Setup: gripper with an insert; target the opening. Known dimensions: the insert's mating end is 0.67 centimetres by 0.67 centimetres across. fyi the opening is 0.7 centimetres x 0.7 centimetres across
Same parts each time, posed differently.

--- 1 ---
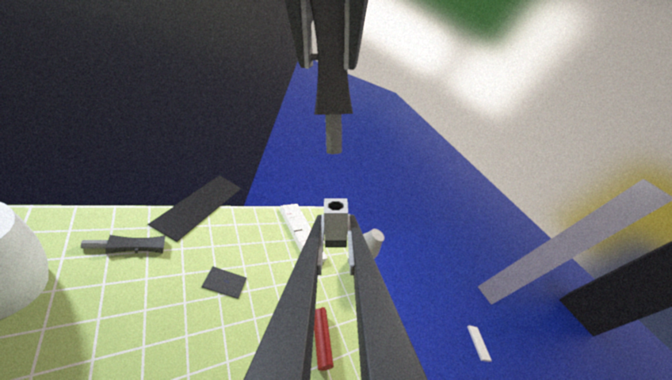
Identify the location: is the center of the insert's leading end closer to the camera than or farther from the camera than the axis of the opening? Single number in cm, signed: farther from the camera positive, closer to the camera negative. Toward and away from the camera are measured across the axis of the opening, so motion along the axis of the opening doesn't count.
+0.3
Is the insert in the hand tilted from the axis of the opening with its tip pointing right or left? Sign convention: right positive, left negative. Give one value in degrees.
+1
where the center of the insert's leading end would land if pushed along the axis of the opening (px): (334, 201)
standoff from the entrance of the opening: 2.7 cm

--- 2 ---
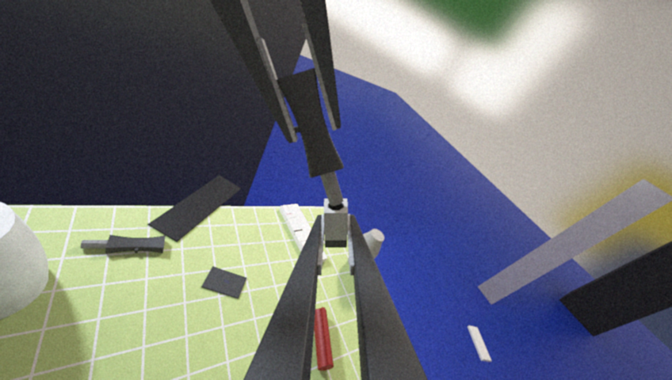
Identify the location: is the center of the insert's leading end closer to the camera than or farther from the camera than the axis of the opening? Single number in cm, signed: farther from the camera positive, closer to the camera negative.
-0.2
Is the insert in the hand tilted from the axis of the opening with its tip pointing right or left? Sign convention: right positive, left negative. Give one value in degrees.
+16
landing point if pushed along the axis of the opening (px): (336, 207)
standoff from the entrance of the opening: 0.3 cm

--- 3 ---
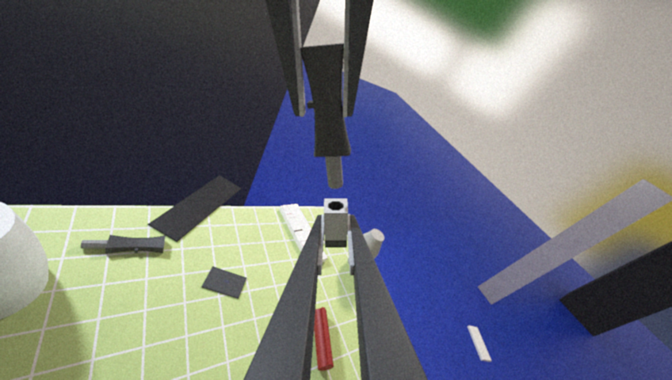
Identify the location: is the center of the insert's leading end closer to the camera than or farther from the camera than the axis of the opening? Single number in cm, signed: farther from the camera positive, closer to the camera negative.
+0.2
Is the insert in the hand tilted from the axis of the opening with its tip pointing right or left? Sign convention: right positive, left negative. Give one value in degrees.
+5
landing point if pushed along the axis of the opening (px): (335, 203)
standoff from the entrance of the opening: 1.1 cm

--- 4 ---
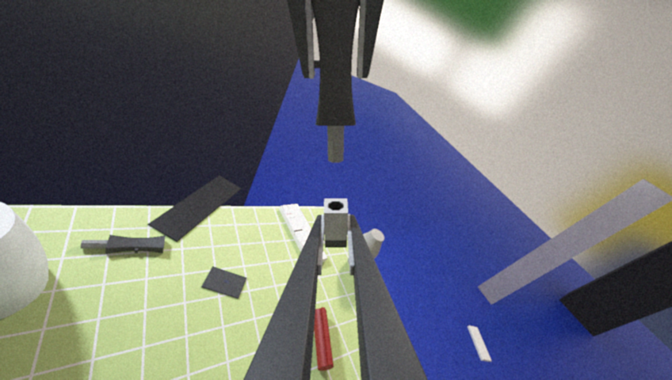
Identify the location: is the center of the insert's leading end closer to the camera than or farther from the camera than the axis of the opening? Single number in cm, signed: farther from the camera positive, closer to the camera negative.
0.0
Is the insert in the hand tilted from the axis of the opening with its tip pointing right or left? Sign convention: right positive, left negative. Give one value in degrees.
0
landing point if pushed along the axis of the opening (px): (335, 205)
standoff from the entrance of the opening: 2.5 cm

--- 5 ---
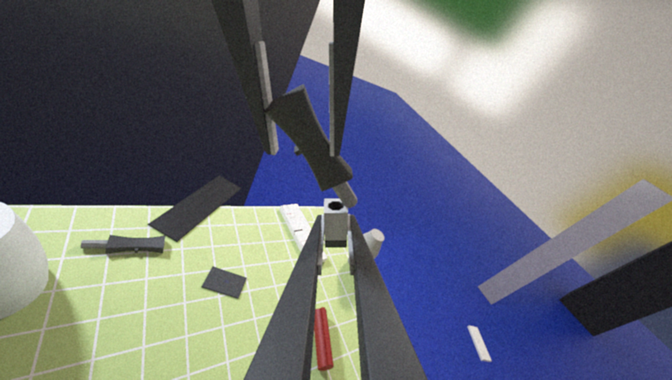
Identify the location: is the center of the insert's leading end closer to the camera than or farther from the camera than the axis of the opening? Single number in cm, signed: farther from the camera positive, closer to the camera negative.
0.0
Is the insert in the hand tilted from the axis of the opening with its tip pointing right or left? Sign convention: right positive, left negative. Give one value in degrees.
+26
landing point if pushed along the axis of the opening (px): (351, 205)
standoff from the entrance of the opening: 0.2 cm

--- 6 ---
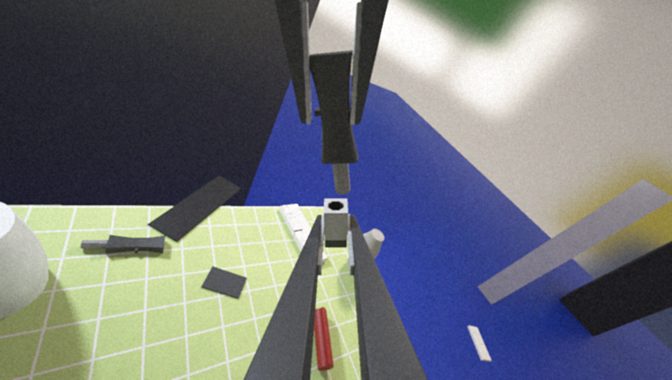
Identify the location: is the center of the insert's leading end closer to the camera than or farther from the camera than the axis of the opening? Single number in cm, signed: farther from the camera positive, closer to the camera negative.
+0.1
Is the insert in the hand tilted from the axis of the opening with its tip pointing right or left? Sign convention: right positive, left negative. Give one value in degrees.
+5
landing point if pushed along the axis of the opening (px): (342, 205)
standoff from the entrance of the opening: 0.8 cm

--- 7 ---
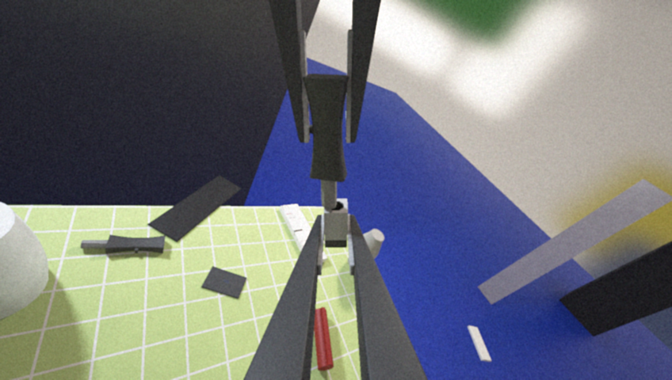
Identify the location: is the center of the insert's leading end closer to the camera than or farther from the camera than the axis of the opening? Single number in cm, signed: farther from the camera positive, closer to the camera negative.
-0.1
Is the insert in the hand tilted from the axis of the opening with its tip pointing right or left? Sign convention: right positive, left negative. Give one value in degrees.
0
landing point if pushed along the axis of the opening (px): (329, 206)
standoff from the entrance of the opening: 0.1 cm

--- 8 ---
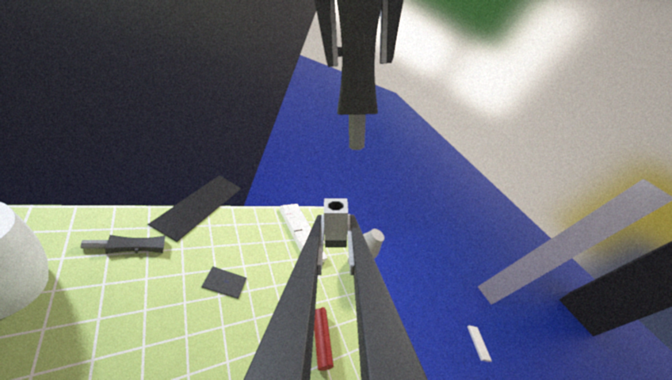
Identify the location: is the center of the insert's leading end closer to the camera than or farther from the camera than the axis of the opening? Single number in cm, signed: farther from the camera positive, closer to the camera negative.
+0.4
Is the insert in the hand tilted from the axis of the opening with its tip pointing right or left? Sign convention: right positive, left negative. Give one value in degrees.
+2
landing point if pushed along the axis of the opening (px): (354, 201)
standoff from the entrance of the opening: 3.0 cm
